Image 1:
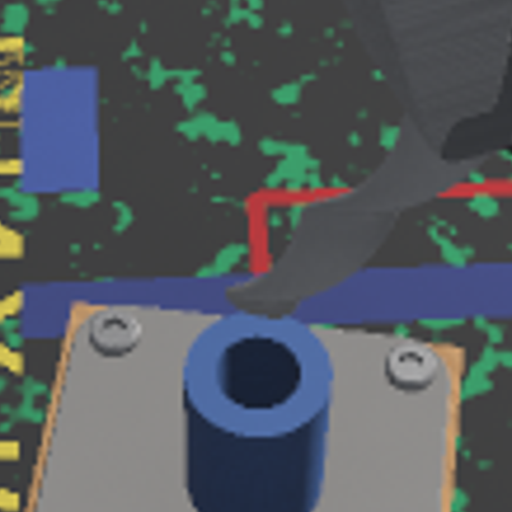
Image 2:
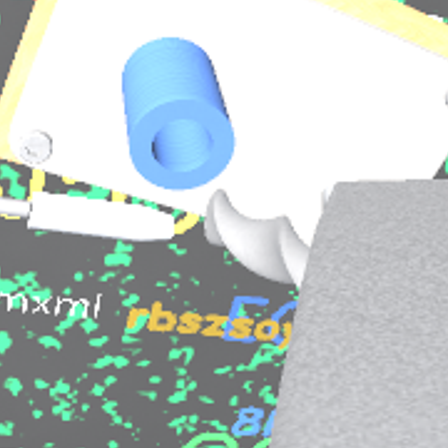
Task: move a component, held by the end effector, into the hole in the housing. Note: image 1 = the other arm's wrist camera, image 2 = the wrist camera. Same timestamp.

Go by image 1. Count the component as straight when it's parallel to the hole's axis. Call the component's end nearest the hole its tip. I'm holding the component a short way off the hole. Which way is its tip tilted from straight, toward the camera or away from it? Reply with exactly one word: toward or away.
away
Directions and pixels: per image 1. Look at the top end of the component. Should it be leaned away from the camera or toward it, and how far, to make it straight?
Away from the camera, 8 degrees
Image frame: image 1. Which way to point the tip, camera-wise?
Toward the camera.
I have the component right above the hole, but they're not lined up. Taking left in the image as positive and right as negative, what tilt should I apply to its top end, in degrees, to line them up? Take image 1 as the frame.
25°
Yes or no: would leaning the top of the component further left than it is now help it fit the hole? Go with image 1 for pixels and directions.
yes
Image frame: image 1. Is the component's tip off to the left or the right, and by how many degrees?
The left, 25°
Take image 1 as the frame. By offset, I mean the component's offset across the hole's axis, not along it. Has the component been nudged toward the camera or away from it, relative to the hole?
Toward it
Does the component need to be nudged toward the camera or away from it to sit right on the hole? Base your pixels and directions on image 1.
Away from it
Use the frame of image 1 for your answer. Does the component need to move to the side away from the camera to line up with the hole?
Yes
